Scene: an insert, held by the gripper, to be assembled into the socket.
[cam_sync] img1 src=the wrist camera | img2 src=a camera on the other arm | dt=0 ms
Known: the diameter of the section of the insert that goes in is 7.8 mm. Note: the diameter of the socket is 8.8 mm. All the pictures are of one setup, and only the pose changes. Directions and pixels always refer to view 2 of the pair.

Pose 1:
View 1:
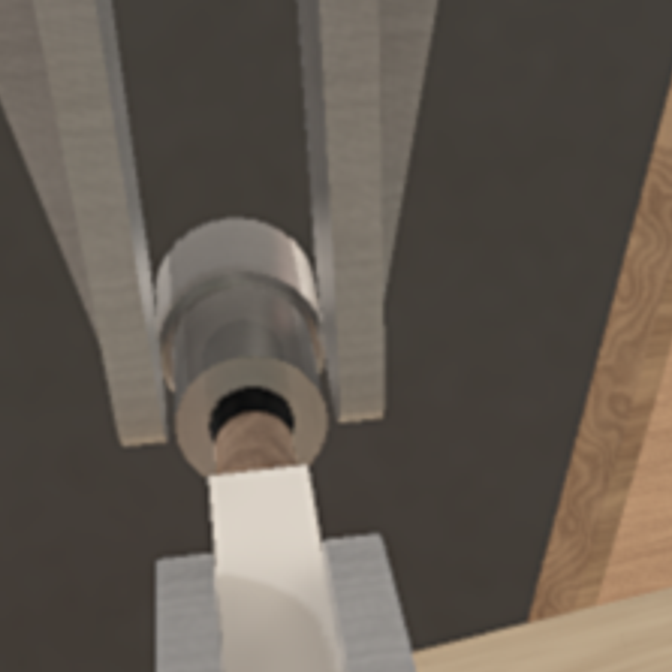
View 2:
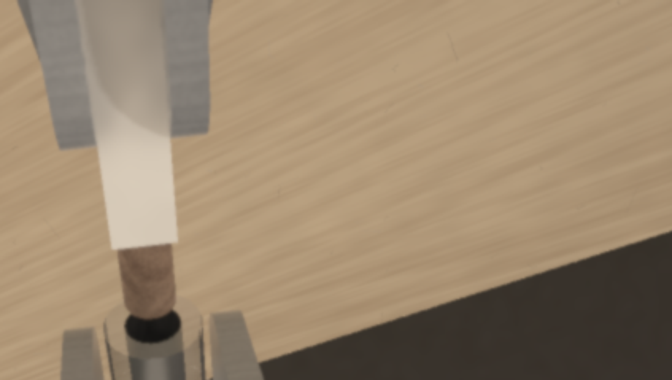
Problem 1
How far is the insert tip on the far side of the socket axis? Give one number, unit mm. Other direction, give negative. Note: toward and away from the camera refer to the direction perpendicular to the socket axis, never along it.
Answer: 0.0
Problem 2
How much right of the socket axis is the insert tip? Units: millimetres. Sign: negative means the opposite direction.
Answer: 0.0
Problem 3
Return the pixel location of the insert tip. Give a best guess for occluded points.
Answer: [150, 302]
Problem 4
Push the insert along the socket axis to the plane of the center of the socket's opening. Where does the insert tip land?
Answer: [152, 324]

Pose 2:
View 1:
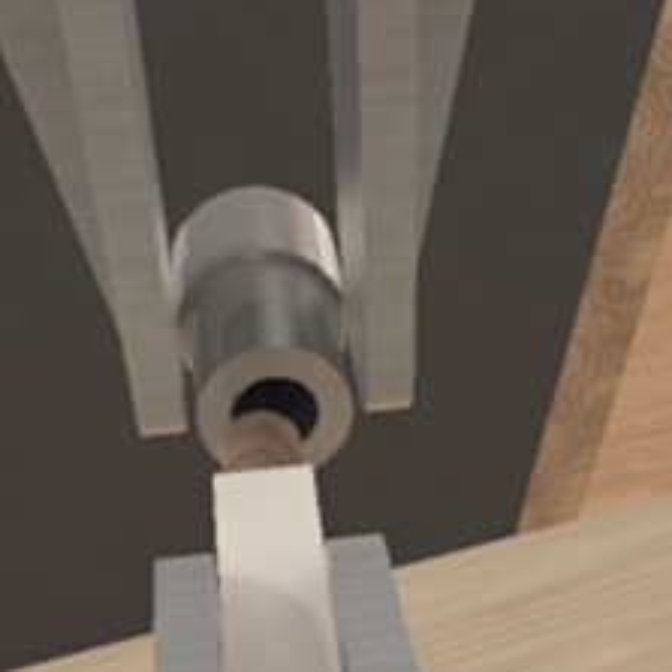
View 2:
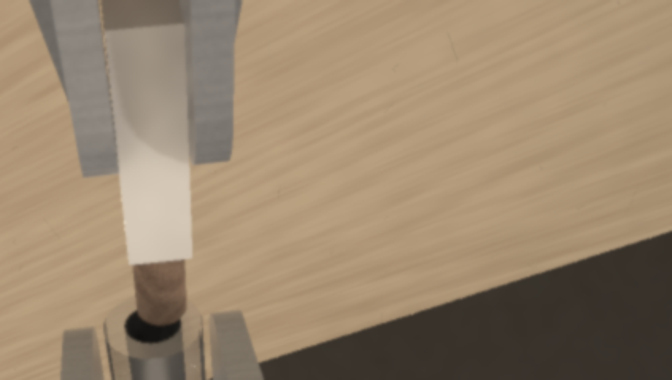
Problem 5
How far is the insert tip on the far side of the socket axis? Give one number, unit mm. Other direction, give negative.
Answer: 3.1
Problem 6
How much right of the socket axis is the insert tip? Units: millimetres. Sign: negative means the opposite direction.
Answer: 1.7
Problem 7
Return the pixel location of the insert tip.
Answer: [161, 307]
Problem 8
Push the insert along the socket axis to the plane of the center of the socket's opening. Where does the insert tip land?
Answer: [162, 309]

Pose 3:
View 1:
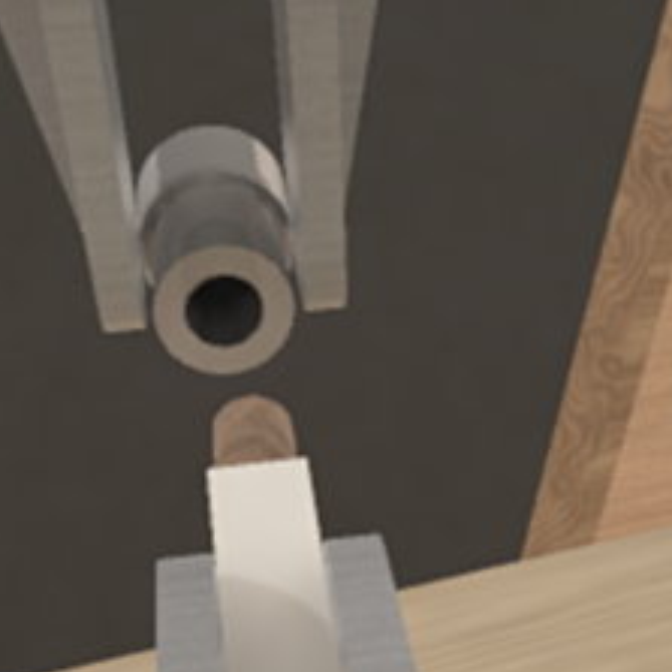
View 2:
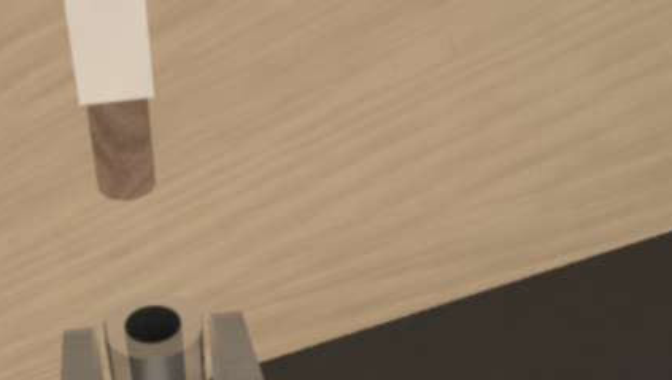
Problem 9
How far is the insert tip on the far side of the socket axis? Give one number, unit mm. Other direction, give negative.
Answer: 0.7
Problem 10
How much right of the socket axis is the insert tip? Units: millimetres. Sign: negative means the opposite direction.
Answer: -1.4
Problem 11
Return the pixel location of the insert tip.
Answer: [127, 185]
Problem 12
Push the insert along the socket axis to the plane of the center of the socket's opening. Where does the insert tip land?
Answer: [143, 322]

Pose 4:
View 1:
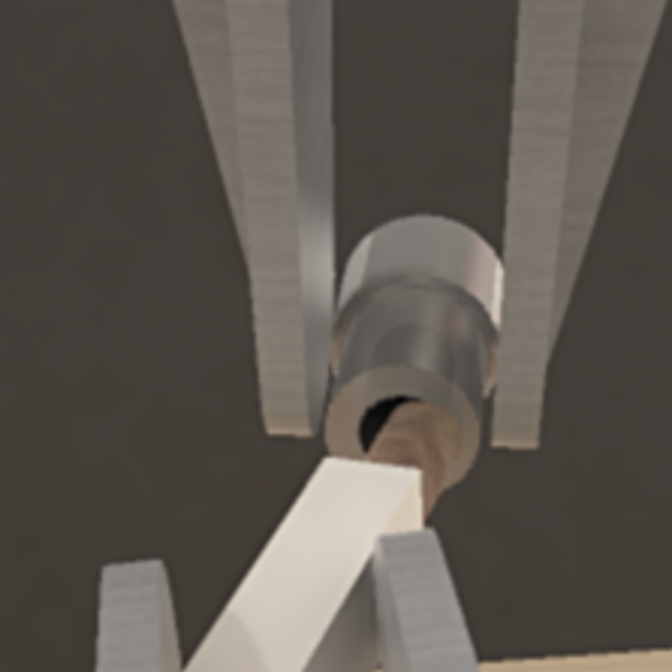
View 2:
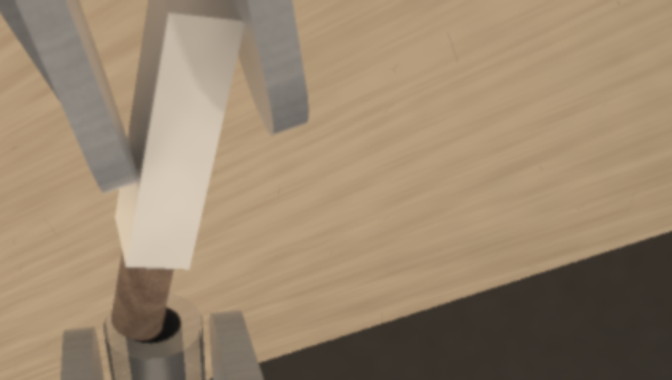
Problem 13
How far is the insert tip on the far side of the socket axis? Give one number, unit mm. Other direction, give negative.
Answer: -0.7
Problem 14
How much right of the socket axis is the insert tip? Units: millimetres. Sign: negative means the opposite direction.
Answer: -2.5
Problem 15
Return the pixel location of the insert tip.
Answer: [136, 324]
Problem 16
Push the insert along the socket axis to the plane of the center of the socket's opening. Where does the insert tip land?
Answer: [136, 329]

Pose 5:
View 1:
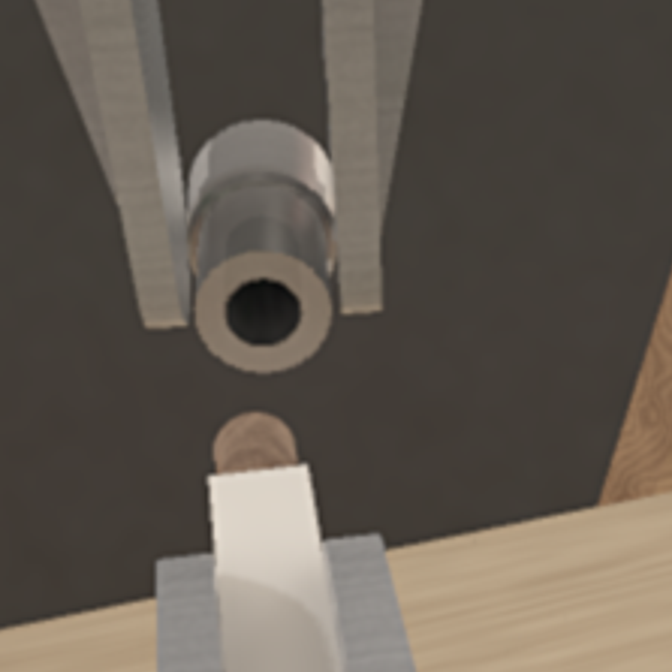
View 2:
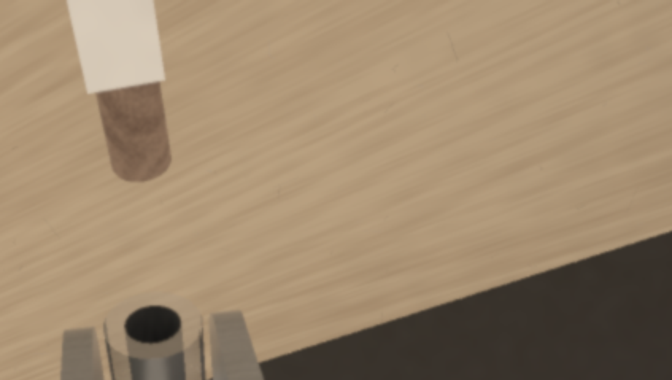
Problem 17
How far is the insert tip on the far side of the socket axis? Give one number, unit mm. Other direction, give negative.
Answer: -1.5
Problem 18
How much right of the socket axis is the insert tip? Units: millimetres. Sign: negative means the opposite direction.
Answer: 0.9
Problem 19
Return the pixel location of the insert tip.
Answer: [141, 164]
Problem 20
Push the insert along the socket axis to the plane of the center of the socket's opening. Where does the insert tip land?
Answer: [159, 330]

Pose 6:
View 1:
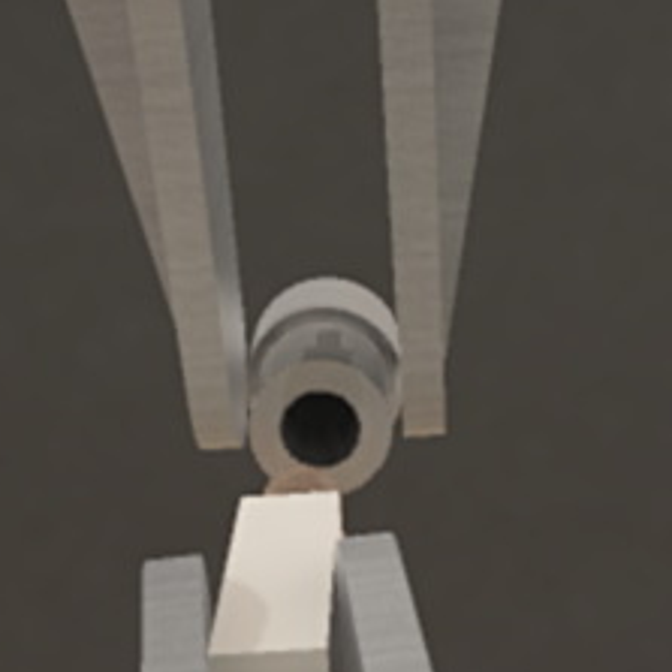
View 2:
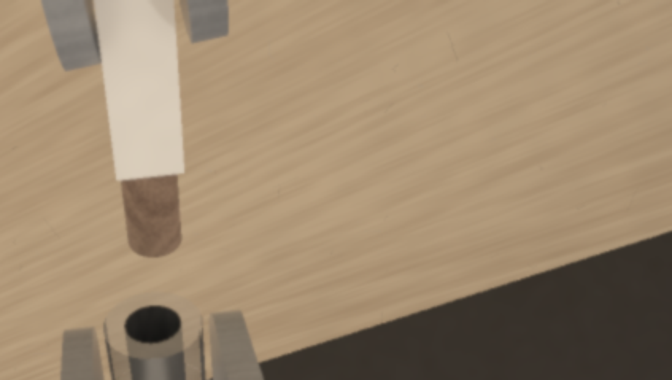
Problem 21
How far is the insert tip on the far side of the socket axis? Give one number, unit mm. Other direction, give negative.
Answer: 3.3
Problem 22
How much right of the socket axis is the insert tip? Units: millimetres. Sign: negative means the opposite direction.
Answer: 1.6
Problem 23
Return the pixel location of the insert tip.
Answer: [155, 241]
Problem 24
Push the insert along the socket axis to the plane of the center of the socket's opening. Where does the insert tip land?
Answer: [161, 308]
